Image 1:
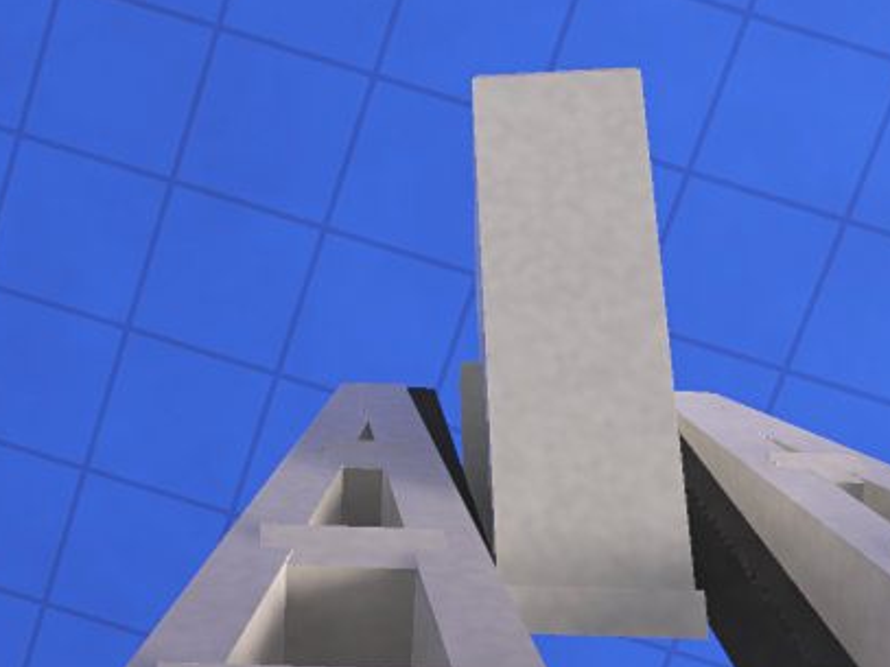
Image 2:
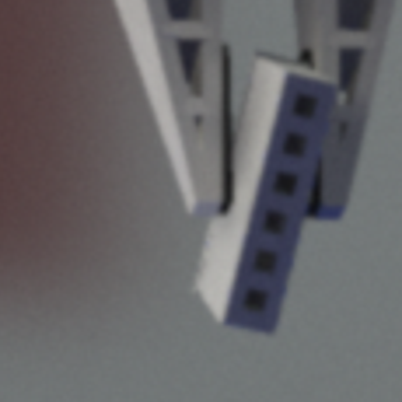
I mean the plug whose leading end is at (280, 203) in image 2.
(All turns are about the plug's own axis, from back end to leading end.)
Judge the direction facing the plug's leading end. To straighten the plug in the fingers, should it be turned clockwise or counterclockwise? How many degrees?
10° counterclockwise

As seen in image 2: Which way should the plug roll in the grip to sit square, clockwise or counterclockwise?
counterclockwise

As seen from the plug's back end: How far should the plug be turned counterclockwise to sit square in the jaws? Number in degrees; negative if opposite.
-10

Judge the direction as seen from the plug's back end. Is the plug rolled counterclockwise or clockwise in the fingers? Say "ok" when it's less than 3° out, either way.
counterclockwise
